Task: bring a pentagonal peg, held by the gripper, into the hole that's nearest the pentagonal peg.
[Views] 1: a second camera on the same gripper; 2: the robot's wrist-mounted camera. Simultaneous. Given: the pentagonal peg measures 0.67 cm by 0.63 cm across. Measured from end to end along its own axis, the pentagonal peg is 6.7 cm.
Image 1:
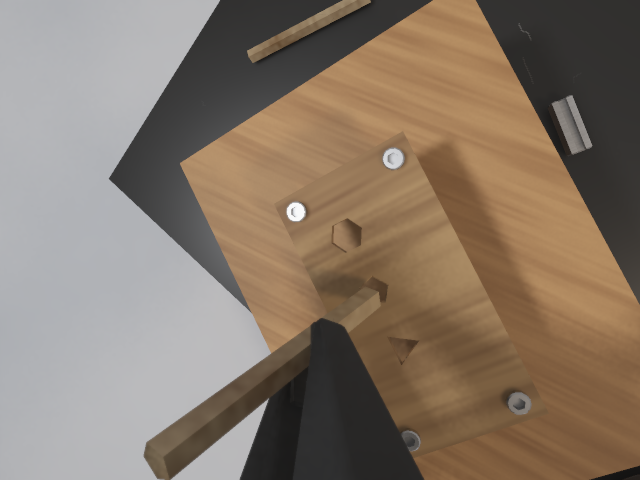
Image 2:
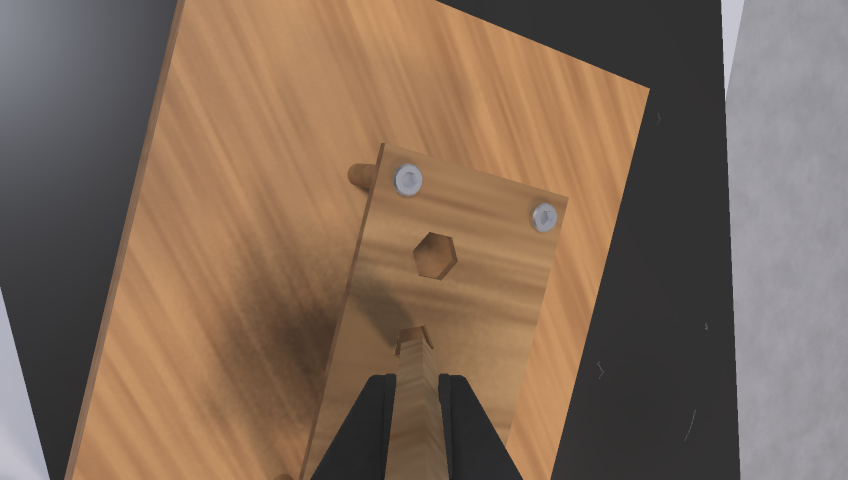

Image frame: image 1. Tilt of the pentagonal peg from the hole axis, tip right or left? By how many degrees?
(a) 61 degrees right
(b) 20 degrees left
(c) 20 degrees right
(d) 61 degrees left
c
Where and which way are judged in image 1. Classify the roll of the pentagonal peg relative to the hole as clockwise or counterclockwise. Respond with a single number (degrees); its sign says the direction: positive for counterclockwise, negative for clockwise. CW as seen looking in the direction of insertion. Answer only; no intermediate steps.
14
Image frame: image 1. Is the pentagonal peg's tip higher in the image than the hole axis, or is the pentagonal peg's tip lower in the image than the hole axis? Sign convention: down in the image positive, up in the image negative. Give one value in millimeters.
1.2
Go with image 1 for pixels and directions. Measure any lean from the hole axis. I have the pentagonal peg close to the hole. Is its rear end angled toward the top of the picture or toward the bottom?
Bottom
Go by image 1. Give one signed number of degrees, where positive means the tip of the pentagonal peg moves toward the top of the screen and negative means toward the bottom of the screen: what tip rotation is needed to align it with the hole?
-12
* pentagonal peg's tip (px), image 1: (370, 298)
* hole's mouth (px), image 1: (374, 291)
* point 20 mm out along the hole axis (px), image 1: (361, 307)
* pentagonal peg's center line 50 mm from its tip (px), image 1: (236, 401)
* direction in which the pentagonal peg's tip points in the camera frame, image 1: [0.58, -0.27, 0.77]
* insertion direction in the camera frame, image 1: [0.27, -0.08, 0.96]
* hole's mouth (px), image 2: (413, 344)
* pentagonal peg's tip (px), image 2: (416, 354)
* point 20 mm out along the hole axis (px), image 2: (461, 376)
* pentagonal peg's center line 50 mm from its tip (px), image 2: (414, 457)
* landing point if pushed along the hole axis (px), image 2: (408, 348)
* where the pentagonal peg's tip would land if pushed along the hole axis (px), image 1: (372, 295)
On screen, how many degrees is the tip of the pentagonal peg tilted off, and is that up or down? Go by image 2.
4°, down
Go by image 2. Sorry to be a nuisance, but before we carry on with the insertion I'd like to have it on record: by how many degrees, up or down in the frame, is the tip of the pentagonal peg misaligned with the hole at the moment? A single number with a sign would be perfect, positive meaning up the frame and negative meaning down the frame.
-4°
